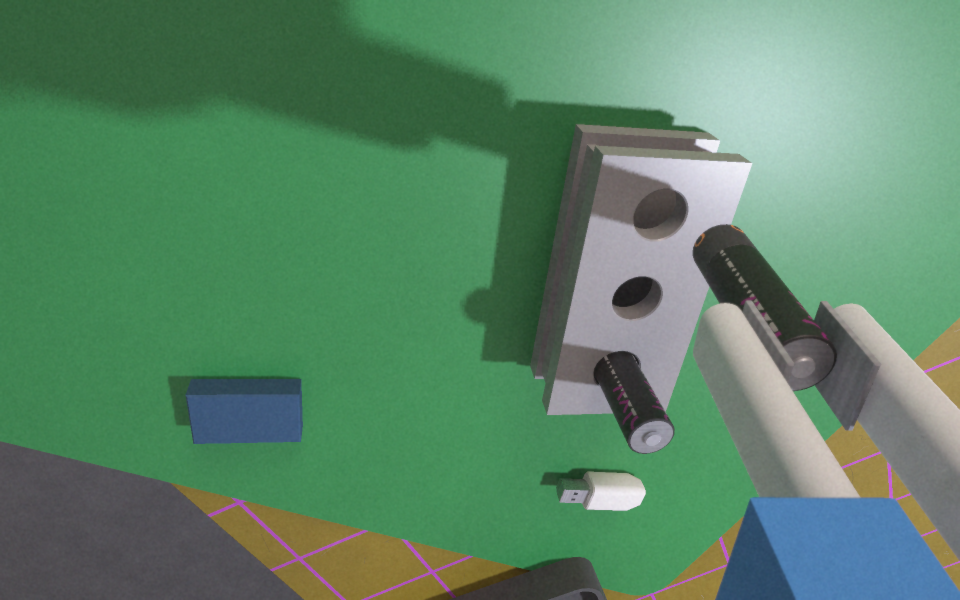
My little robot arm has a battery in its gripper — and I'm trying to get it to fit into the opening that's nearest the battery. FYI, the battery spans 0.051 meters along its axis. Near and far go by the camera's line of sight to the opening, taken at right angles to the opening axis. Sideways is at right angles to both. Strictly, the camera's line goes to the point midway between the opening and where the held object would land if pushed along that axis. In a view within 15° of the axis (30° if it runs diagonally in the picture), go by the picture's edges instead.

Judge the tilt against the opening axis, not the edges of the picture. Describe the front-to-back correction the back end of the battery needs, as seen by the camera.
Leaning away from the camera
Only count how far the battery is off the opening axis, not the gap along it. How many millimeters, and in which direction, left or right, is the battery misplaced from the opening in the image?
5.4 mm, right
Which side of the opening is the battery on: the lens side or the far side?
the far side
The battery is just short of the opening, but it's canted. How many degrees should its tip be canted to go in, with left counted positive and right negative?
+6°
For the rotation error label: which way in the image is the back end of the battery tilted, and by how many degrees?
Left, 6°
